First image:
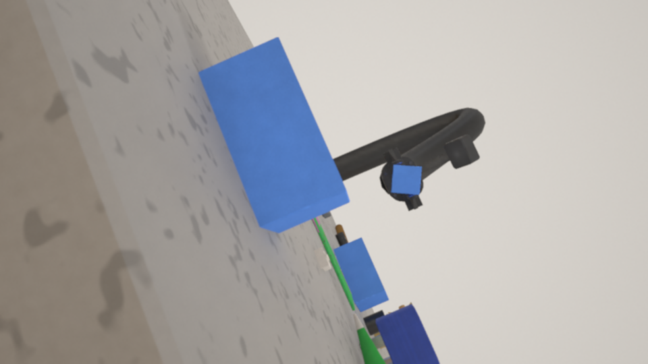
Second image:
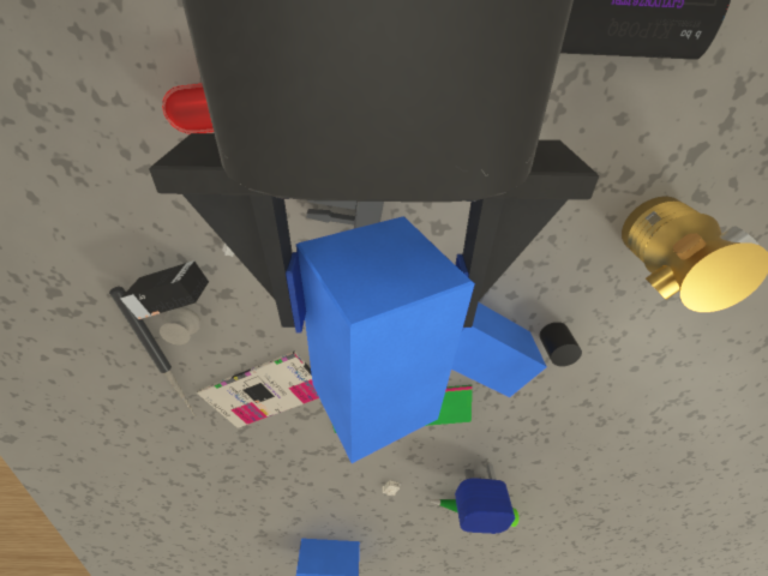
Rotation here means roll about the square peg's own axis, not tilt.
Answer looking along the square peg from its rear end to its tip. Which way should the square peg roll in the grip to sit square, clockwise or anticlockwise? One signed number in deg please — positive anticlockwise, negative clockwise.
-28
